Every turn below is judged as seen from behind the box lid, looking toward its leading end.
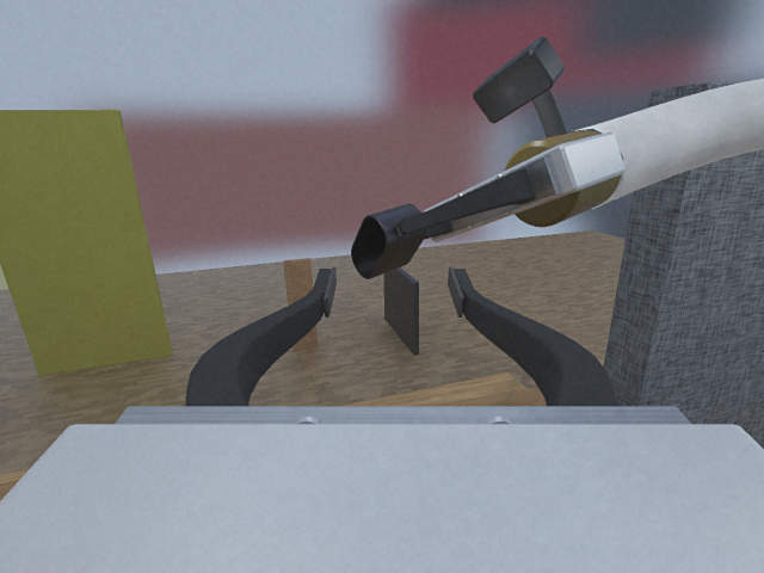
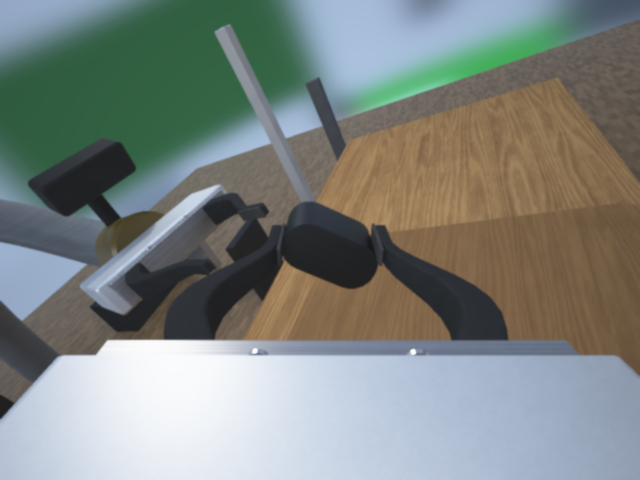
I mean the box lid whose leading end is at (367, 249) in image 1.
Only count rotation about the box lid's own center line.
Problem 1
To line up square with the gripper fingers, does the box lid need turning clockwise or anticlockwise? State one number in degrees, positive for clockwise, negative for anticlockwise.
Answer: -25.7
